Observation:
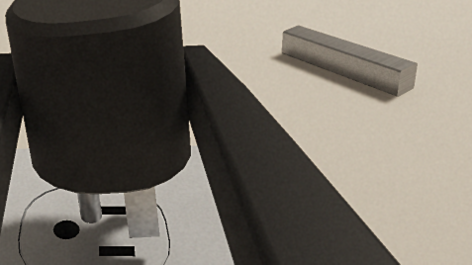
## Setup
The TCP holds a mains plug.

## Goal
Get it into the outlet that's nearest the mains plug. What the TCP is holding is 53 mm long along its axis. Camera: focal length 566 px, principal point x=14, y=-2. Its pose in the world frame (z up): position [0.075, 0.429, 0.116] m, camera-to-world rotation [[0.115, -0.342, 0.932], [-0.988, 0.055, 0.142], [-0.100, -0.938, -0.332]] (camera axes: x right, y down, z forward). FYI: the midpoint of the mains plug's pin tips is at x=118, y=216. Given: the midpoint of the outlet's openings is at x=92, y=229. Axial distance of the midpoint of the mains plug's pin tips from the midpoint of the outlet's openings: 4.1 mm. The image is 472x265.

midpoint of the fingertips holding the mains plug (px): x=100, y=71
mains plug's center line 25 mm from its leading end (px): x=105, y=119
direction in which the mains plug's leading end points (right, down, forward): [0.17, 0.93, 0.33]
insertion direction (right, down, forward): [0.10, 0.94, 0.33]
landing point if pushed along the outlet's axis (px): x=118, y=230
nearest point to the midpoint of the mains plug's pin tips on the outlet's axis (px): x=91, y=215

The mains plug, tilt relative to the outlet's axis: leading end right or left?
right

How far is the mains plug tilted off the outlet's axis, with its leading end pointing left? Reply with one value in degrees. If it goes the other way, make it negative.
-4

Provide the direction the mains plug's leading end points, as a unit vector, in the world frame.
[0.00, -0.07, -1.00]

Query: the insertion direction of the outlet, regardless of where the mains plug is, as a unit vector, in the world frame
[0.00, 0.00, -1.00]

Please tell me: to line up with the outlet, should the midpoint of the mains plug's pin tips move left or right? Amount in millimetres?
5.9 mm left

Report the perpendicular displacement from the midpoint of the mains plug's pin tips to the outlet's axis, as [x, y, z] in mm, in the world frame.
[0.3, 5.9, 0.0]
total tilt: 4°
